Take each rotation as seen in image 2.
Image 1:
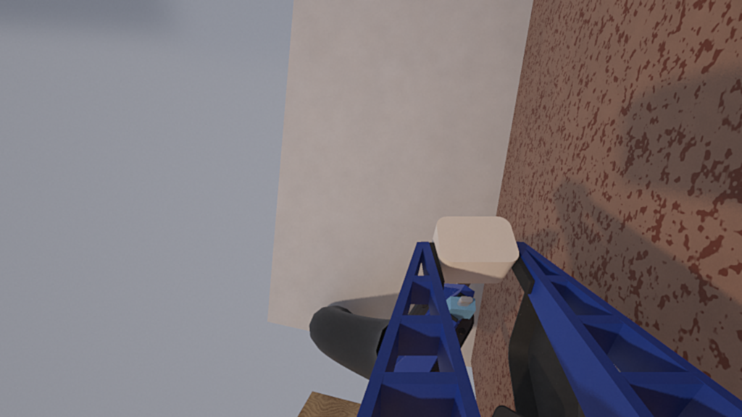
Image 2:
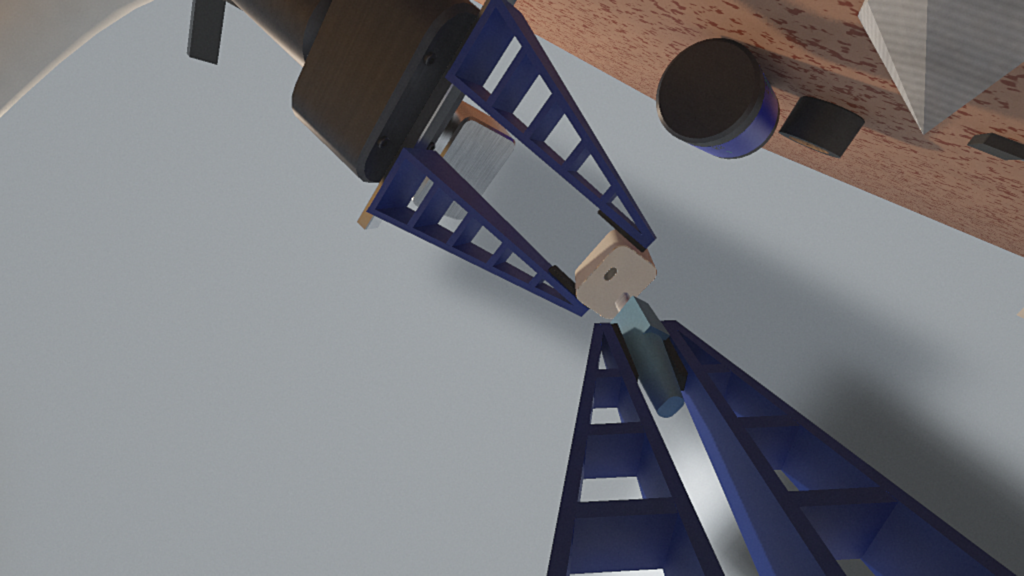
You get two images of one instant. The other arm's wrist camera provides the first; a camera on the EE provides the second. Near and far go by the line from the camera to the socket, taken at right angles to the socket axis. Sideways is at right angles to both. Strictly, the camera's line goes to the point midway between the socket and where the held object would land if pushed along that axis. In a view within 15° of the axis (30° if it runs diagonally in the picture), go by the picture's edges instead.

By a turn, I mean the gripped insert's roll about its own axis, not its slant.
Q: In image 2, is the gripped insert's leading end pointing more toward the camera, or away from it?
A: away

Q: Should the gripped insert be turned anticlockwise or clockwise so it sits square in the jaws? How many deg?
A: anticlockwise, 31°

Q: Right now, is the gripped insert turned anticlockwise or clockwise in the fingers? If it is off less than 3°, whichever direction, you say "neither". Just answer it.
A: clockwise
